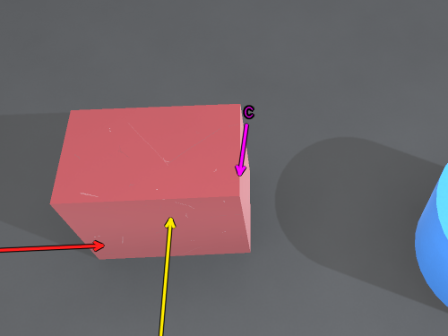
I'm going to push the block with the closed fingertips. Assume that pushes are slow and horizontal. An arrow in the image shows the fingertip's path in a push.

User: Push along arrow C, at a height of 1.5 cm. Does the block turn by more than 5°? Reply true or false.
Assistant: true
